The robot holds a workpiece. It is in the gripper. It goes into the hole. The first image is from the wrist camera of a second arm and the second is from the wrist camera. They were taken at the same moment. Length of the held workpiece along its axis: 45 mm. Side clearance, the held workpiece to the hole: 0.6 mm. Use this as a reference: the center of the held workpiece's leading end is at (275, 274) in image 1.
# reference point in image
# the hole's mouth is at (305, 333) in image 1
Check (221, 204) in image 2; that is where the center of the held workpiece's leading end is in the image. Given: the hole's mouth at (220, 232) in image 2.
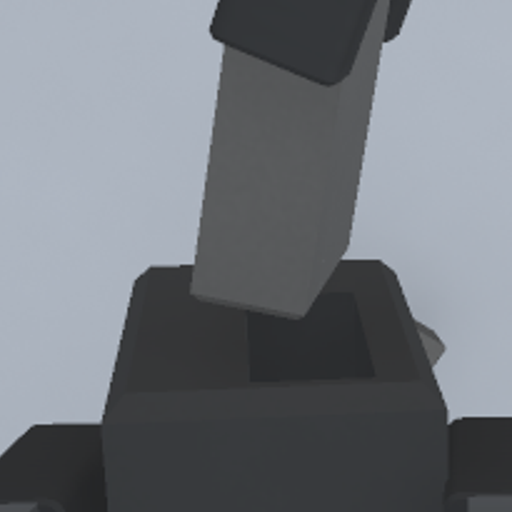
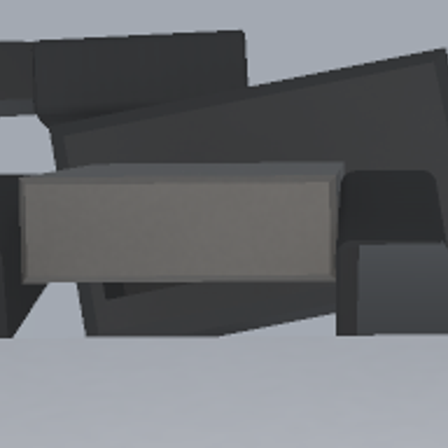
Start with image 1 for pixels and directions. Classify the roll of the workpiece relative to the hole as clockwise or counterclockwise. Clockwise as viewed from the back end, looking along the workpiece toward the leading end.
clockwise
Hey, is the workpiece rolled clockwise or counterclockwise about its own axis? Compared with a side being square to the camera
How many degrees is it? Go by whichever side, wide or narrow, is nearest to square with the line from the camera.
clockwise, 7.6°
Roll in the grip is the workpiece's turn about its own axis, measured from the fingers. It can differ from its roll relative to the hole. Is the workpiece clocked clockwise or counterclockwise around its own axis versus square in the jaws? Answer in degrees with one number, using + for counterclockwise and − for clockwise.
0.0
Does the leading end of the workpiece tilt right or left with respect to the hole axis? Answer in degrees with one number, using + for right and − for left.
-11.0
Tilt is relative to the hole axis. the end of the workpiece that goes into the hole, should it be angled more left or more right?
right
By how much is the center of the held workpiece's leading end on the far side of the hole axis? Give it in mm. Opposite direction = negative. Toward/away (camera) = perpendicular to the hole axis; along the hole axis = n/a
1.3
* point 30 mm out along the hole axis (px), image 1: (293, 21)
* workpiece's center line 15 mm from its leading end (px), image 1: (298, 123)
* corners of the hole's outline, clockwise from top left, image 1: (245, 295), (353, 291), (376, 377), (247, 382)
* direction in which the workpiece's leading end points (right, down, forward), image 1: [-0.19, 0.92, 0.33]
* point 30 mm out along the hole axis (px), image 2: (188, 200)
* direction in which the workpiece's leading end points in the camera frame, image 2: [0.00, -0.08, 1.00]
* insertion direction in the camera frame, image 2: [0.02, 0.11, 0.99]
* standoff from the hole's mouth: 5.7 mm
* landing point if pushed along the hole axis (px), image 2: (226, 210)
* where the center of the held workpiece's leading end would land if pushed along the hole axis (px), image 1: (277, 330)
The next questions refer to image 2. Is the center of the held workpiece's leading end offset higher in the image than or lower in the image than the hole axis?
higher
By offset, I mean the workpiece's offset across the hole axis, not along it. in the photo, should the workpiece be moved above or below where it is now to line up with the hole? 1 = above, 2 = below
2
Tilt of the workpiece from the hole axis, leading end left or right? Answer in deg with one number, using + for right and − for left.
-1.2
